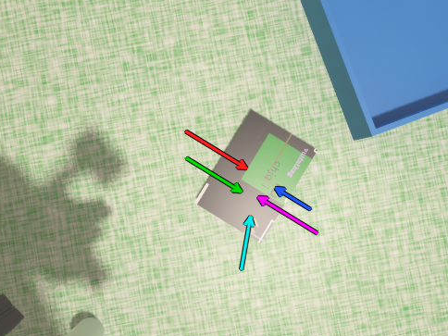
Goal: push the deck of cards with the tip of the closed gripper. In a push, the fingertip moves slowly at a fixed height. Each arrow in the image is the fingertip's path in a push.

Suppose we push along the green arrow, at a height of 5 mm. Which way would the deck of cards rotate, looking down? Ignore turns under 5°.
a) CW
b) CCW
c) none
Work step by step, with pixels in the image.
The push goes from (187, 158) to (240, 191).
In the image, it goes mostly right.
The center of mass is at (255, 176).
The push's line passes below the center of mass.
Pushing right, below the center of mass, turns it counterclockwise.
Answer: b
